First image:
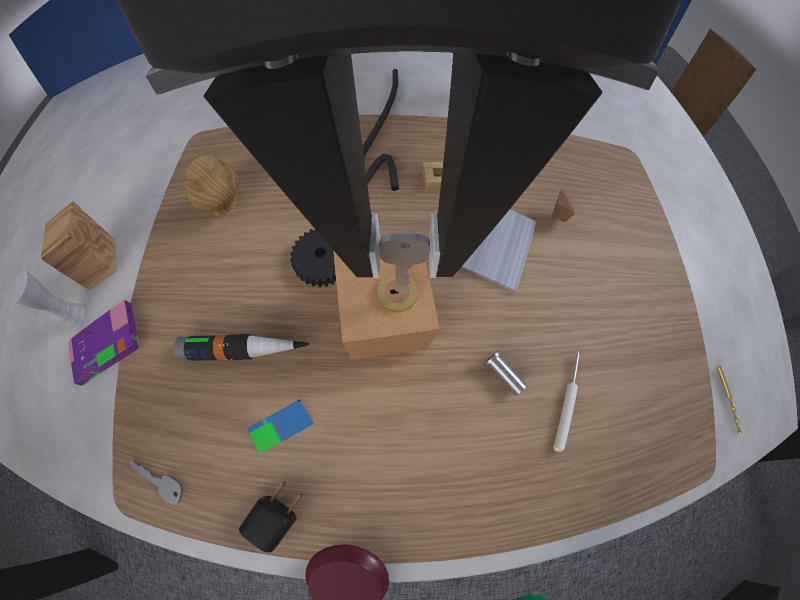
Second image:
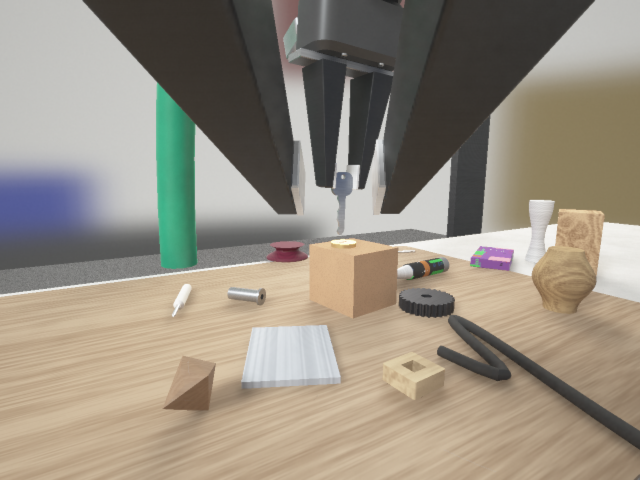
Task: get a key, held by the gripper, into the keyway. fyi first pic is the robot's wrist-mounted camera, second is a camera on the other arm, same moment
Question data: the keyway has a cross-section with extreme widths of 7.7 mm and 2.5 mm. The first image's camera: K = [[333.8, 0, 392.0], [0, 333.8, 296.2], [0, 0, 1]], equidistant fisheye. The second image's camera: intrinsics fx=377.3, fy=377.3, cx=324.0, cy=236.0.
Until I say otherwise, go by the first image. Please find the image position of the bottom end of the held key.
[402, 291]
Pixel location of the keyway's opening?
[397, 291]
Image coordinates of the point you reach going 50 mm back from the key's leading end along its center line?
[405, 239]
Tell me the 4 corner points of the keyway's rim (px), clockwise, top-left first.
[389, 289], [404, 288], [405, 292], [390, 294]
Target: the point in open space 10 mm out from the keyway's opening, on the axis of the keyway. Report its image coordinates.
[398, 283]
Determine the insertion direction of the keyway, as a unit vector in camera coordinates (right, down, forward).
[-0.03, 0.36, 0.93]
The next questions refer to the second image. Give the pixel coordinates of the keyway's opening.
[343, 241]
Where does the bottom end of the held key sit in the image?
[339, 234]
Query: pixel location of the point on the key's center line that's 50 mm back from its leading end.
[342, 174]
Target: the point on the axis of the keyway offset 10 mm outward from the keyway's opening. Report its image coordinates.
[343, 230]
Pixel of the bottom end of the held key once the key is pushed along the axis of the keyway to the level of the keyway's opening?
[339, 241]
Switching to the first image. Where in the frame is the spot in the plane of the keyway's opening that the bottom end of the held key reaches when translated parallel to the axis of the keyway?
[401, 295]
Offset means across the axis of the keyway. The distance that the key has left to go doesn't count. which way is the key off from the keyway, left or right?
right
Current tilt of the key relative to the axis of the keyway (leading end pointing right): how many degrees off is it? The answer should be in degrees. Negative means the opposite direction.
2
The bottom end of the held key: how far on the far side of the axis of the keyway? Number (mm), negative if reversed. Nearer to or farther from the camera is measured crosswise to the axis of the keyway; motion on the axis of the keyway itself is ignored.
-2.2
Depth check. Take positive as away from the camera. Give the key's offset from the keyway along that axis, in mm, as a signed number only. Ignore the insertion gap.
-2.2
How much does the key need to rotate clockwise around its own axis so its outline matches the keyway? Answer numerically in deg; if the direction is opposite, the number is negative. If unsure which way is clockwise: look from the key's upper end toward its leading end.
-10
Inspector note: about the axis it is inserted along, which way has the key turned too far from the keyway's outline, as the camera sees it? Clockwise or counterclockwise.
clockwise
